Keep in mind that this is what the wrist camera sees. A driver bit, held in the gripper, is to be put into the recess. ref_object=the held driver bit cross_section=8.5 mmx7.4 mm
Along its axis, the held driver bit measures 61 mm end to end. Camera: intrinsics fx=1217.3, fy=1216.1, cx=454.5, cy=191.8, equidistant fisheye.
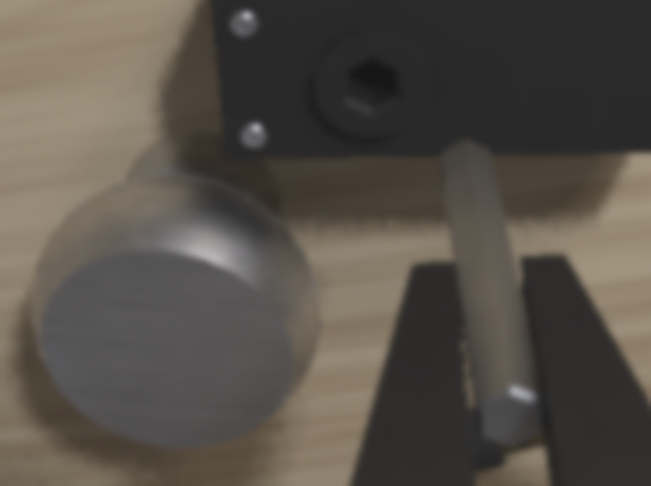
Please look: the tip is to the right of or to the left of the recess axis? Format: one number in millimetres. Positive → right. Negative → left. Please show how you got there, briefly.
Tip at (465, 163), recess at (372, 87)
Gap along the axis ≈ 26.6 mm
Pushed straight in, it lands at (457, 82)
Its miss has a component of 85.9 px right
Scale that way ≈ 5.93 px/mm
Offset = 85.9 / 5.93 = 14.5 mm
=> 14.5
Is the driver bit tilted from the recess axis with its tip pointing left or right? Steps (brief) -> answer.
Tip at (465, 163)
50 mm back along its center line: (500, 358)
If it were straight, that would be at (485, 385)
The difference has a component of 15.0 px right
At about 8.66 px/mm, that's 15.0 / 8.66 = 1.7 mm
Its back end leans asin(1.7 / 50) = 2° that way, so its tip points left
=> Left
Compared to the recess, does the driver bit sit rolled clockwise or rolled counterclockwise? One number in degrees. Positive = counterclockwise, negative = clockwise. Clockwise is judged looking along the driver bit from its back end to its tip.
3
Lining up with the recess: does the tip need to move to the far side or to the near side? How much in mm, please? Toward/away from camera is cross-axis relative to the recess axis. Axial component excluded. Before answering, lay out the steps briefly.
Tip at (465, 163), recess at (372, 87)
Gap along the axis ≈ 26.6 mm
Pushed straight in, it lands at (457, 82)
Its miss has a component of 2.8 px to the near side
Scale that way ≈ 5.25 px/mm
Offset = 2.8 / 5.25 = 0.5 mm
=> Far side, 0.5 mm
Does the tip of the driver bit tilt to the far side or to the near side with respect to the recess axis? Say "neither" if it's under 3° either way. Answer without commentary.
Far side
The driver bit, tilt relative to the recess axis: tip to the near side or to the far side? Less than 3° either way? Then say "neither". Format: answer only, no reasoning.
Far side
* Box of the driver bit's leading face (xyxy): [443, 142, 486, 183]
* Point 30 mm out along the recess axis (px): (368, 180)
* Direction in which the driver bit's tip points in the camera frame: [-0.07, -0.47, 0.88]
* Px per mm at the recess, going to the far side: 5.2
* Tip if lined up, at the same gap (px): (368, 168)
